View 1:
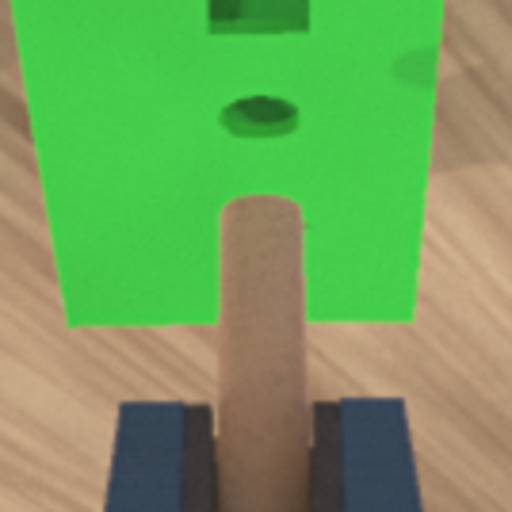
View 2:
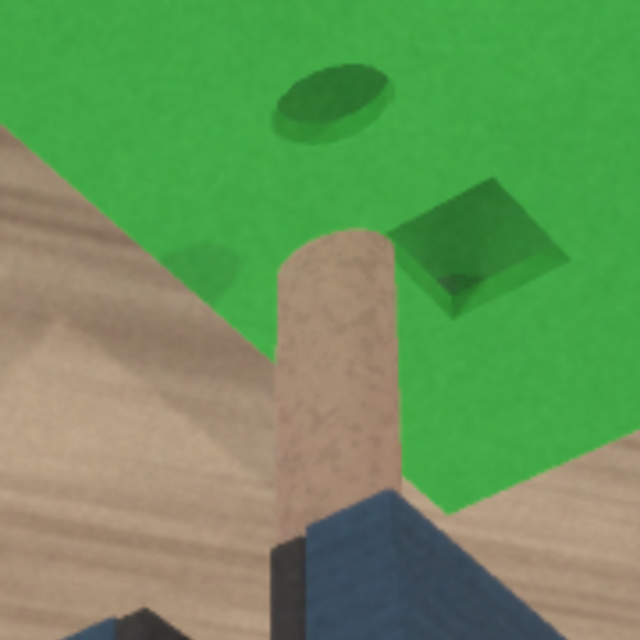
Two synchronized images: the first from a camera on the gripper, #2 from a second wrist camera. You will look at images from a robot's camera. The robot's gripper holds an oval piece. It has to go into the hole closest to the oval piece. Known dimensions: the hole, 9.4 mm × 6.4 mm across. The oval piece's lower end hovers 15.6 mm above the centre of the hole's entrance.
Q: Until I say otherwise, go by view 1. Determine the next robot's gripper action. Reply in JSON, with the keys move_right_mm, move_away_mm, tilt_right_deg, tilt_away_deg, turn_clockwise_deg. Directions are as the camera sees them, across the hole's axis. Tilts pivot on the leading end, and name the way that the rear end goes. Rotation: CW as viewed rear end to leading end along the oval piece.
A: {"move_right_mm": 0.0, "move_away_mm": 0.1, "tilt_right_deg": 0, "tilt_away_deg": 0, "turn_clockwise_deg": 0}

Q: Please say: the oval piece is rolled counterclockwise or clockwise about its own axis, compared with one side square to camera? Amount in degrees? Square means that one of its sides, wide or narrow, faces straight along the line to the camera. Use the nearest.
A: counterclockwise, 1 deg
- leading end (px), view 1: (261, 213)
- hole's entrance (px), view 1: (260, 118)
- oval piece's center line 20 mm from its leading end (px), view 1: (262, 357)
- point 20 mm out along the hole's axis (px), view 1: (261, 243)
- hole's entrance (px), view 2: (332, 107)
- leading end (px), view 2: (335, 267)
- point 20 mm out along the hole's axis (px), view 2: (334, 313)
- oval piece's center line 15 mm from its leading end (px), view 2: (337, 437)
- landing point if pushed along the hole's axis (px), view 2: (333, 108)
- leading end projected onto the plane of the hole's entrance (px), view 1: (260, 117)
